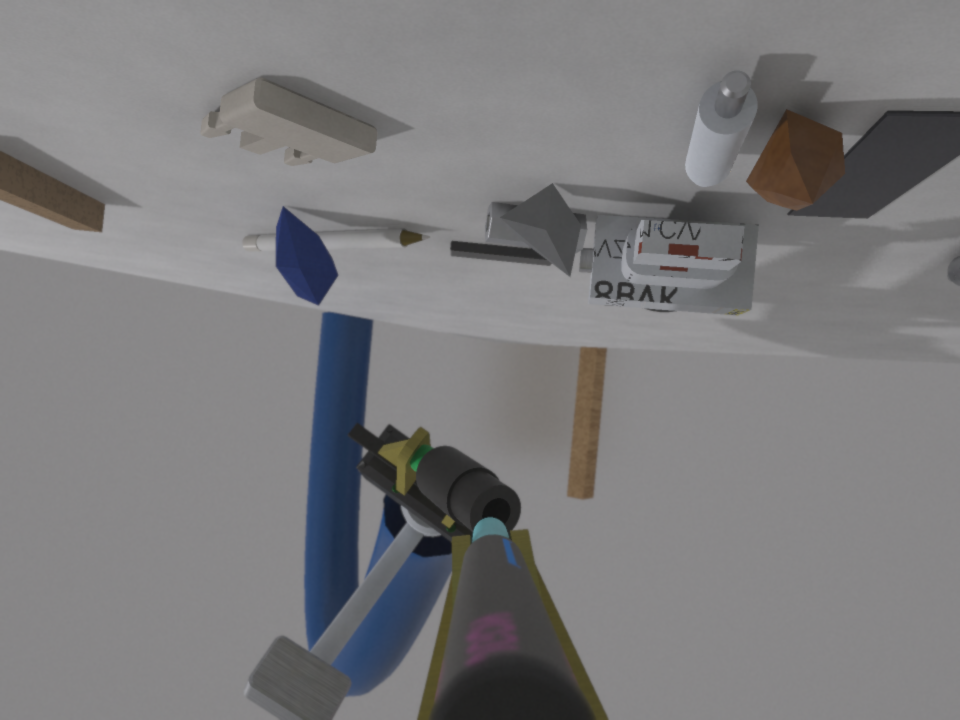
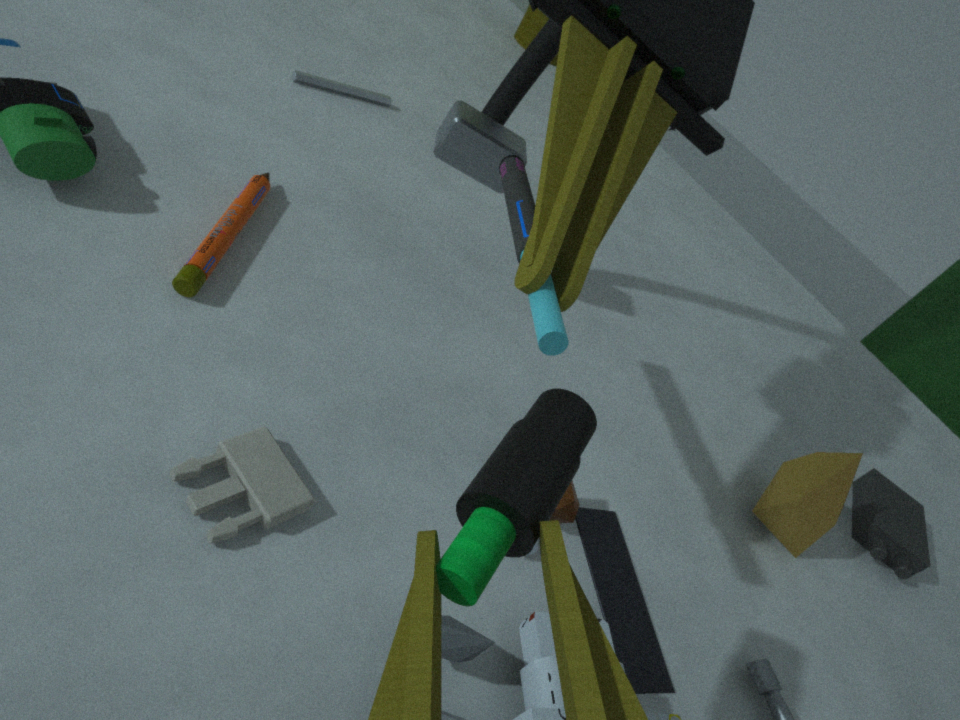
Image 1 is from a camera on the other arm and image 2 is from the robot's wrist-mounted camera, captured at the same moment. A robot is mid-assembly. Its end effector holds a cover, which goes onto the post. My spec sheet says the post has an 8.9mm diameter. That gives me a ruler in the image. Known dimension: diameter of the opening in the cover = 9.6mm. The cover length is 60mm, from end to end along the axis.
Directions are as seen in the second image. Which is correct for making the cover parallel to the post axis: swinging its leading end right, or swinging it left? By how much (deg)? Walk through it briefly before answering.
Leading end at (566, 414)
50 mm back along its center line: (476, 552)
If it were straight, that would be at (603, 576)
The difference has a component of 118.9 px left
At about 4.68 px/mm, that's 118.9 / 4.68 = 25.4 mm
Its back end leans asin(25.4 / 50) = 31° that way, so its leading end points right
Final answer: 31° left
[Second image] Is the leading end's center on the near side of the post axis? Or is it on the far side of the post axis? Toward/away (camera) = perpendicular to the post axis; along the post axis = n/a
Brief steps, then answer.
Leading end at (566, 414), post at (553, 343)
Gap along the axis ≈ 26.3 mm
Pushed straight on, it lands at (552, 354)
Its miss has a component of 10.6 px to the far side
Scale that way ≈ 2.65 px/mm
Offset = 10.6 / 2.65 = 4.0 mm
Final answer: Far side
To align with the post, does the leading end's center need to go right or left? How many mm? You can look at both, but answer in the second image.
1.0 mm right
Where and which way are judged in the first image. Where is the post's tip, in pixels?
(490, 534)
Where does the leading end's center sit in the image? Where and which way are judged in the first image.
(496, 513)
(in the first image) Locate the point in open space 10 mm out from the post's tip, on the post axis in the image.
(489, 530)
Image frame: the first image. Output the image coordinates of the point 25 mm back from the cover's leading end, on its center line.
(461, 487)
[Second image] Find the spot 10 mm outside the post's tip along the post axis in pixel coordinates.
(558, 364)
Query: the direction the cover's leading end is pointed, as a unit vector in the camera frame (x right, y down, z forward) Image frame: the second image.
[0.48, -0.55, 0.68]
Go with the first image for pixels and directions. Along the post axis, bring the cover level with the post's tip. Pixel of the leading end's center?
(498, 521)
